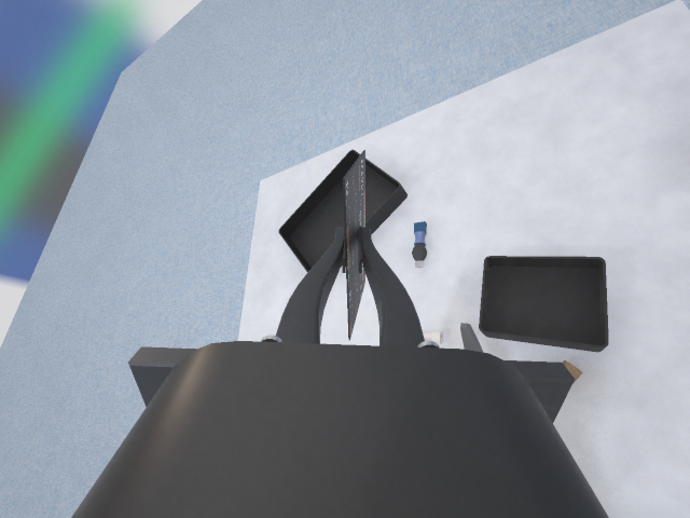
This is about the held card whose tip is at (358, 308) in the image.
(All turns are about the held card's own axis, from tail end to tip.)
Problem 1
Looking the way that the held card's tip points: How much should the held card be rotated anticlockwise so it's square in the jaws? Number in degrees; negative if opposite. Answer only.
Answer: 10

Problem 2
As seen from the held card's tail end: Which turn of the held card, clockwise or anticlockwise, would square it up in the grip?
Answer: Anticlockwise
